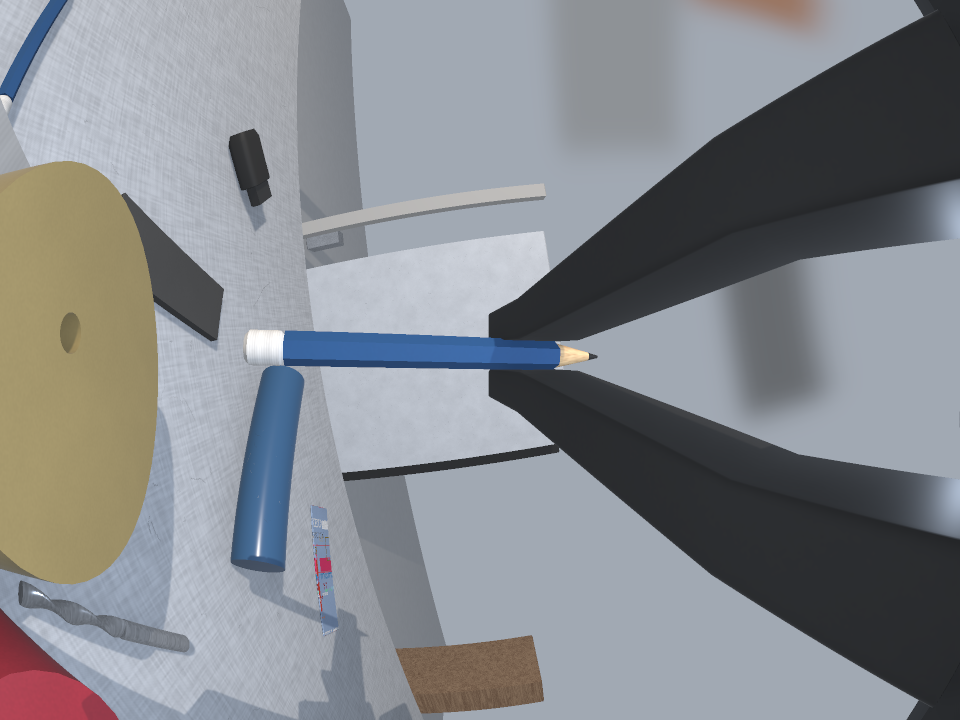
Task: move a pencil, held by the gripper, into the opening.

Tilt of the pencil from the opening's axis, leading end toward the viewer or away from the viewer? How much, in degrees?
1 degree toward

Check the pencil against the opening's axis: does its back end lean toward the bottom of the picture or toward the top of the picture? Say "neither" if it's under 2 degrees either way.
neither

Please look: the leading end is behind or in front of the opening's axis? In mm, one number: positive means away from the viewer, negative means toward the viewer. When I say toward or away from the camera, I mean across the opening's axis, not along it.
+5.8

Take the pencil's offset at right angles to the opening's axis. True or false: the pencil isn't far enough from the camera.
False
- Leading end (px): [245, 347]
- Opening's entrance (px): [70, 333]
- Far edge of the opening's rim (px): [81, 333]
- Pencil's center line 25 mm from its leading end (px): [353, 349]
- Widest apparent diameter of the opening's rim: 42 px
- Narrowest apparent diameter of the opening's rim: 21 px
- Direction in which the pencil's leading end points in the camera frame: [-0.93, -0.02, -0.36]
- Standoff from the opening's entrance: 44.9 mm
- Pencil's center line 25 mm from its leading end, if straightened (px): [354, 347]
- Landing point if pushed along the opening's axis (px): [83, 348]
